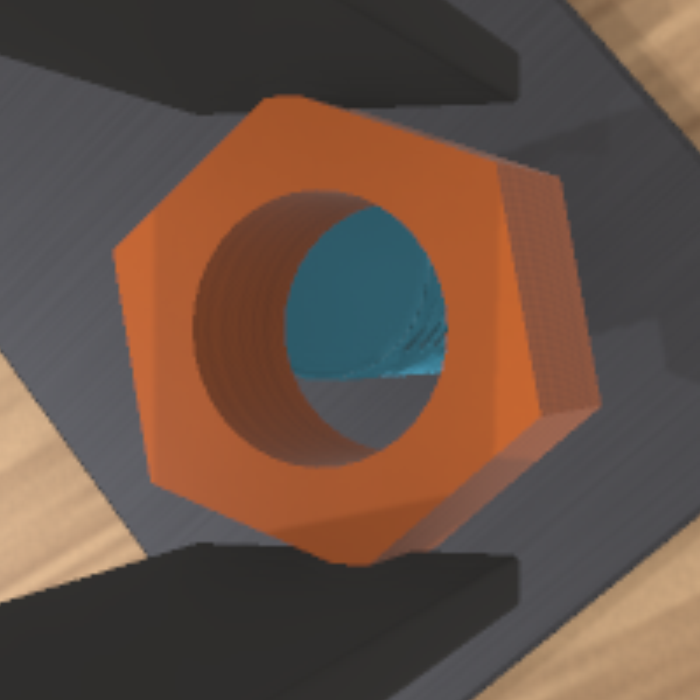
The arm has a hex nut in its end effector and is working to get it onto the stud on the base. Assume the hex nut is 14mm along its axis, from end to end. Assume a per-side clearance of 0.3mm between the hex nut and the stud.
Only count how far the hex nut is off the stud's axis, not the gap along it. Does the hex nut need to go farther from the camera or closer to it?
Farther from the camera, by 6 mm.
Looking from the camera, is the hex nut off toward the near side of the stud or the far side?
Near side
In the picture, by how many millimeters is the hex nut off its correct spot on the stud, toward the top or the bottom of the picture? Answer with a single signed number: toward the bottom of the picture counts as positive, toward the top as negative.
+4 mm
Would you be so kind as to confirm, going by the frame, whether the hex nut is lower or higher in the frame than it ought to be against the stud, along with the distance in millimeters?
Lower, 4 mm
